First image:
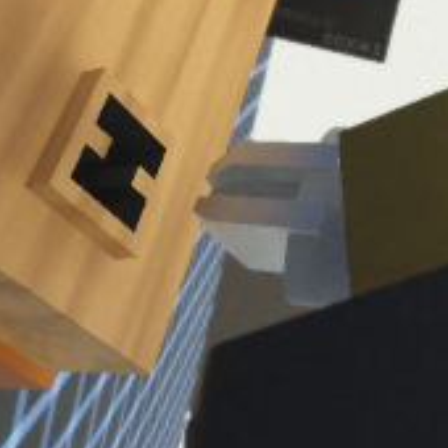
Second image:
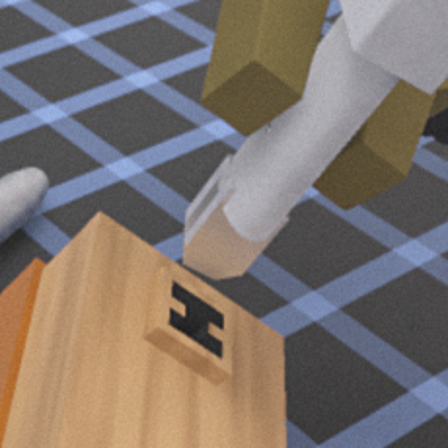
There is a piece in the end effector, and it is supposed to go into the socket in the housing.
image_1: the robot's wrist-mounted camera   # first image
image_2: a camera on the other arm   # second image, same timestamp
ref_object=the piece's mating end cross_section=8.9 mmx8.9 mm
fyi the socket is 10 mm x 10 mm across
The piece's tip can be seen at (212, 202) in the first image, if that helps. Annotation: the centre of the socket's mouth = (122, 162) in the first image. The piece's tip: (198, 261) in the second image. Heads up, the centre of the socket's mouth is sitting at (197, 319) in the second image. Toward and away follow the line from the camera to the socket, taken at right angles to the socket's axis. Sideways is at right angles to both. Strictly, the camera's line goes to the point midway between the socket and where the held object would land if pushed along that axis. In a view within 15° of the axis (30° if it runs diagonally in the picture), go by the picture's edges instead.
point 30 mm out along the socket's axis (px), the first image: (401, 127)
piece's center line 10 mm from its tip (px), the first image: (304, 209)
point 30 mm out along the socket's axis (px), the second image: (356, 188)
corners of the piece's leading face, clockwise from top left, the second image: (183, 242), (214, 258), (214, 279), (182, 263)
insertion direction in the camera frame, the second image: [-0.54, 0.53, 0.65]
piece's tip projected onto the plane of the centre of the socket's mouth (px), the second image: (164, 291)
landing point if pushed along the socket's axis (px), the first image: (154, 207)
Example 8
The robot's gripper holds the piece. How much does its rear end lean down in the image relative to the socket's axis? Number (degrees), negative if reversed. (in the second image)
-9
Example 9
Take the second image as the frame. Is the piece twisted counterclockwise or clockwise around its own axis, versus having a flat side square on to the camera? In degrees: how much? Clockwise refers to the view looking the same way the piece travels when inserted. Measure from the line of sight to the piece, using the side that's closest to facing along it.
counterclockwise, 21°
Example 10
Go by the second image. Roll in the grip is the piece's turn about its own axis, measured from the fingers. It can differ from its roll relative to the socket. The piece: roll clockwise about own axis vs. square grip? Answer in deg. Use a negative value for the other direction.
0
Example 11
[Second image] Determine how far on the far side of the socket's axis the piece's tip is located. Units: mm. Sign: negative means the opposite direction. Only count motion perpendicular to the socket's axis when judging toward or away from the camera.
-2
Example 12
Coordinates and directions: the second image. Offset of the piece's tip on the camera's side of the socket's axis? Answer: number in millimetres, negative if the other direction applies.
2
